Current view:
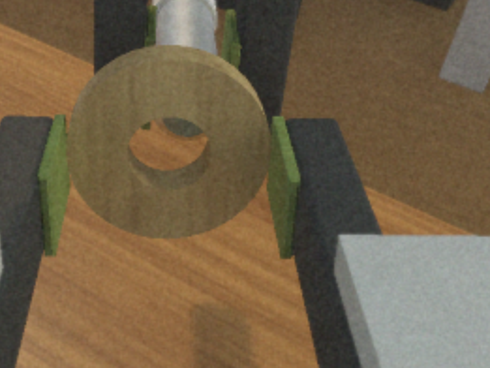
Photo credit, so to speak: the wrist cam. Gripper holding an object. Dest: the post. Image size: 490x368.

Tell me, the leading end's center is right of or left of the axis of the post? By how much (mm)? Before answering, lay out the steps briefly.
Leading end at (167, 135), post at (188, 113)
Gap along the axis ≈ 5.4 mm
Pushed straight on, it lands at (167, 122)
Its miss has a component of 20.4 px left
Scale that way ≈ 4.96 px/mm
Offset = 20.4 / 4.96 = 4.1 mm
Answer: 4.1 mm left
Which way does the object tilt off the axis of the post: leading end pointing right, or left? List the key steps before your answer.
Leading end at (167, 135)
10 mm back along its center line: (169, 161)
If it were straight, that would be at (167, 161)
The difference has a component of 2.3 px right
At about 5.44 px/mm, that's 2.3 / 5.44 = 0.4 mm
Its rear end leans asin(0.4 / 10) = 2° that way, so its leading end points left
Answer: left
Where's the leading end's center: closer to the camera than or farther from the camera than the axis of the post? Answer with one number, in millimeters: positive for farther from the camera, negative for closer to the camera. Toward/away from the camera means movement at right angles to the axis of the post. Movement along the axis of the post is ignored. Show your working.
Leading end at (167, 135), post at (188, 113)
Gap along the axis ≈ 5.4 mm
Pushed straight on, it lands at (167, 122)
Its miss has a component of 8.9 px farther from the camera
Scale that way ≈ 4.4 px/mm
Offset = 8.9 / 4.4 = 2.0 mm
Answer: 2.0
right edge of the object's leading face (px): (265, 132)
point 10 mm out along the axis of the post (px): (189, 137)
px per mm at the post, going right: 5.0
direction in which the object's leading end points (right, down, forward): [-0.03, -0.43, 0.90]
